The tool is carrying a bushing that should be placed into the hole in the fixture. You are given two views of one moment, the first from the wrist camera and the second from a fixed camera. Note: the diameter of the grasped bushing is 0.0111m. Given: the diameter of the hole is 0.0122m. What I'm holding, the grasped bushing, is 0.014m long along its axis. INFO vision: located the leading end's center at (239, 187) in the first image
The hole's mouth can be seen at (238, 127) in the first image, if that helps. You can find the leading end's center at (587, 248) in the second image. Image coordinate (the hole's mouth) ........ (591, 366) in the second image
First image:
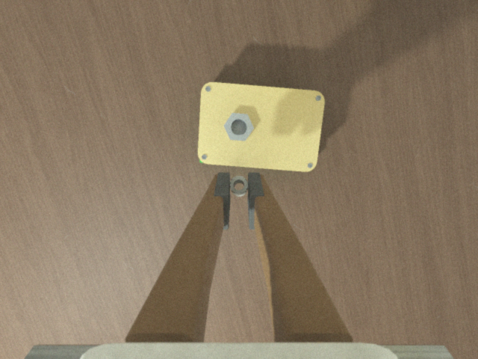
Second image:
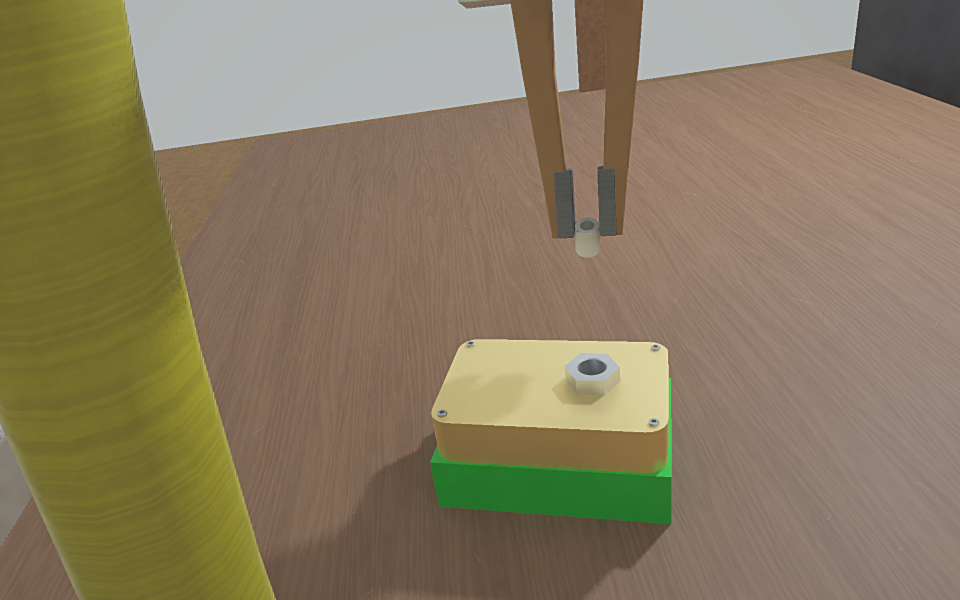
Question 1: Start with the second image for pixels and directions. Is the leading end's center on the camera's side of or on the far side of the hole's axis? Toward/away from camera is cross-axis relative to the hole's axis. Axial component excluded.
Far side

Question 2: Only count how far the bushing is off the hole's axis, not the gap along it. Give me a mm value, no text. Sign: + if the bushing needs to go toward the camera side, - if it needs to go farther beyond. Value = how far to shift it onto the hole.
40.7

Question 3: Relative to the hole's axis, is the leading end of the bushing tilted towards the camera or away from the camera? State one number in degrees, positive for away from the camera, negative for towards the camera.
18
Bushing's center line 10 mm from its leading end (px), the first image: (239, 185)
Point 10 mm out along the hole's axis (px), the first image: (238, 126)
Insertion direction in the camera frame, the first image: [0.00, -0.16, 0.99]
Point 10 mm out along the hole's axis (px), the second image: (590, 346)
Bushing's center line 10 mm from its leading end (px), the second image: (587, 232)
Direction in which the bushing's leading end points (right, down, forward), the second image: [0.13, 0.67, 0.73]
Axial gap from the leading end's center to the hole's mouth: 36.3 mm
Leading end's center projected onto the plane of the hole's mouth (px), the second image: (591, 317)
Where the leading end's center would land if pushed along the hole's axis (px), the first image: (239, 179)
